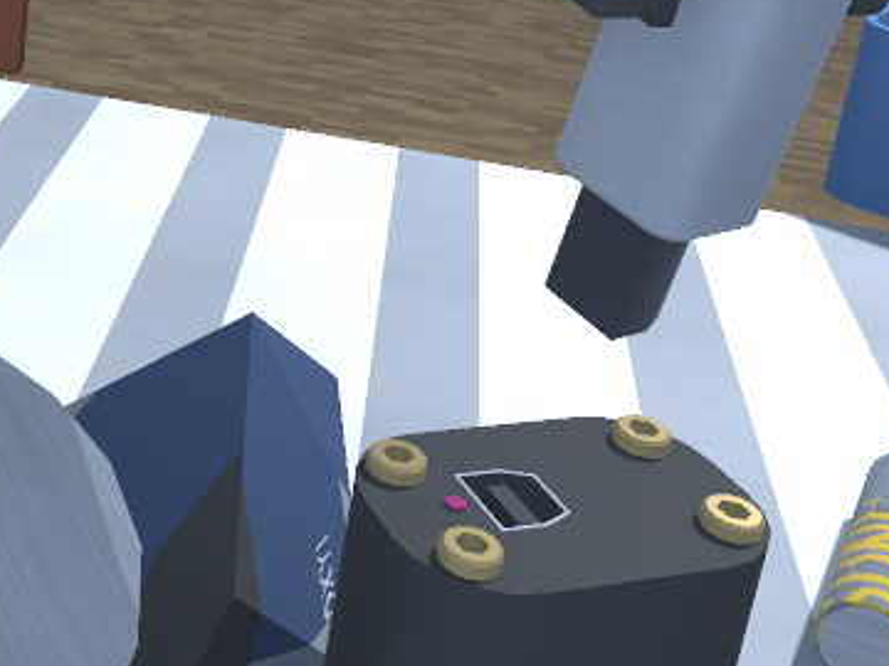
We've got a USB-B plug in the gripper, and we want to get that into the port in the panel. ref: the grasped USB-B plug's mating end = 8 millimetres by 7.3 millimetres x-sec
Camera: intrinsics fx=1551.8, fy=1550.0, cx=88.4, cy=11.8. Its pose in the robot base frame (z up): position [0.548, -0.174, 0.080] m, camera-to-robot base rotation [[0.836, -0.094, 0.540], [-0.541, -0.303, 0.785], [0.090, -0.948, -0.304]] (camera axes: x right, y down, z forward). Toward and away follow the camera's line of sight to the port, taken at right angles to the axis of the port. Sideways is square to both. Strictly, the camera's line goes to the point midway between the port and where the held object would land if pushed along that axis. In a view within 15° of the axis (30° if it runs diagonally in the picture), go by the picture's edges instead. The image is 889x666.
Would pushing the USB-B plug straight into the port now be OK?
Not yet. Tilt the USB-B plug's top 8° left and 5° farther from the camera, pivoting on its leading end. Roll it 14° clockwise, as seen from its top. Shift the USB-B plug 4.2 mm left and 5.9 mm farther from the camera. Then slide it straight in.
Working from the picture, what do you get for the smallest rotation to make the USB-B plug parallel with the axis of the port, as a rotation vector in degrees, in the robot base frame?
[-9, -1, 0]
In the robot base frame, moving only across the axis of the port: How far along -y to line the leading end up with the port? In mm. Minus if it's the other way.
-6.9
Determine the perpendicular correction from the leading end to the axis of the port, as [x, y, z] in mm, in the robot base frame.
[2.4, 6.9, 0.0]
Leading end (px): [604, 307]
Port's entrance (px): [515, 498]
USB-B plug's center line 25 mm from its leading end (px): [705, 57]
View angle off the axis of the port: 58°
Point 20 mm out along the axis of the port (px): [552, 314]
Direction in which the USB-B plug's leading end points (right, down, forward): [-0.19, 0.89, 0.42]
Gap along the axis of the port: 24.7 mm
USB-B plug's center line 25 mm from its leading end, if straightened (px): [662, 38]
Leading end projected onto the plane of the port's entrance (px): [553, 545]
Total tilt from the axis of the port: 9°
